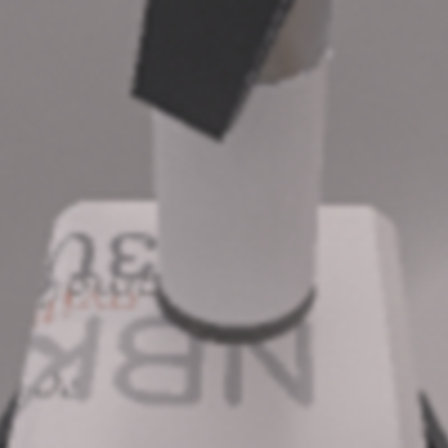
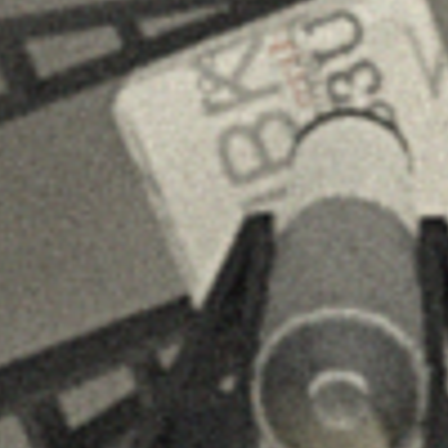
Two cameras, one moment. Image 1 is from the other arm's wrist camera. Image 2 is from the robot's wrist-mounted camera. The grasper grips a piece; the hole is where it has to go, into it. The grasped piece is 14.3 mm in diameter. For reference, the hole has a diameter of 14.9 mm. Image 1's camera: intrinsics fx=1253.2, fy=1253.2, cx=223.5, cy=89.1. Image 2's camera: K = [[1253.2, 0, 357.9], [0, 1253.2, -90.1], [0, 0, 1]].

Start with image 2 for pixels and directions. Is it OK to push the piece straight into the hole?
Yes. It's lined up and straight, so slide it straight in.
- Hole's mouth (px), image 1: (234, 287)
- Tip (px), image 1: (236, 273)
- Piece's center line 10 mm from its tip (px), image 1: (237, 186)
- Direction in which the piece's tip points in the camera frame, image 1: [-0.01, 0.83, 0.55]
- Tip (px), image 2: (350, 173)
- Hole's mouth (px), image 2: (350, 167)
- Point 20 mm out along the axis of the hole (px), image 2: (346, 234)
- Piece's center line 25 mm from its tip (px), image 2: (346, 262)
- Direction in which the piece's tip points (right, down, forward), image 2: [0.01, -0.15, 0.99]
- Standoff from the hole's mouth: 1.7 mm
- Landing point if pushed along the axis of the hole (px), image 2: (350, 168)
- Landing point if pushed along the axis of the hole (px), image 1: (236, 287)
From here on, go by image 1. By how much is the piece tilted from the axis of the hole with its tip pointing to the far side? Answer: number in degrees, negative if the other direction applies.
0
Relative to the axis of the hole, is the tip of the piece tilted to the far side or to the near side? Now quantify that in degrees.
0 degrees
